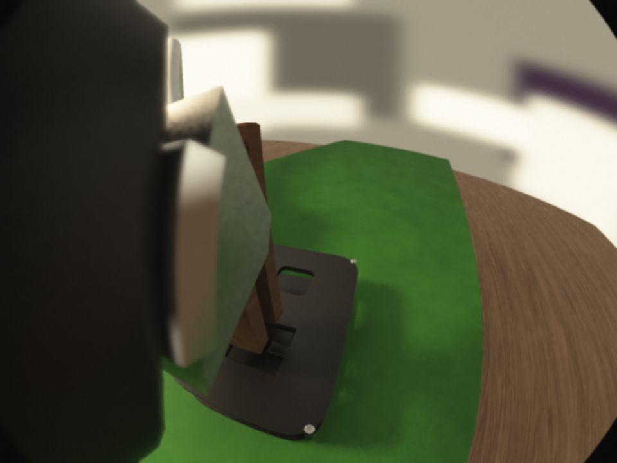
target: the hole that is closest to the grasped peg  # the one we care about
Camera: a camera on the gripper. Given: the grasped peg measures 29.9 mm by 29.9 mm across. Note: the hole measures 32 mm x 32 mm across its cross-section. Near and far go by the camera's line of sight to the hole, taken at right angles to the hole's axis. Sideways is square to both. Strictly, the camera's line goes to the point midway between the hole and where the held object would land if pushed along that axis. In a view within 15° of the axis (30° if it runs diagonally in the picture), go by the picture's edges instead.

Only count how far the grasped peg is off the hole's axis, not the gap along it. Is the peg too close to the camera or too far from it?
Too far
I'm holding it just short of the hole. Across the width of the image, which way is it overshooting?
To the left.
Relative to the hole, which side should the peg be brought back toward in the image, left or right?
Right
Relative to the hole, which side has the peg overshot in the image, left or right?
Left
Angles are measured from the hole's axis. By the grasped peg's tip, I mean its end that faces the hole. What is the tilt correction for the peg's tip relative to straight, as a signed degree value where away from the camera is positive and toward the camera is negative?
+7°
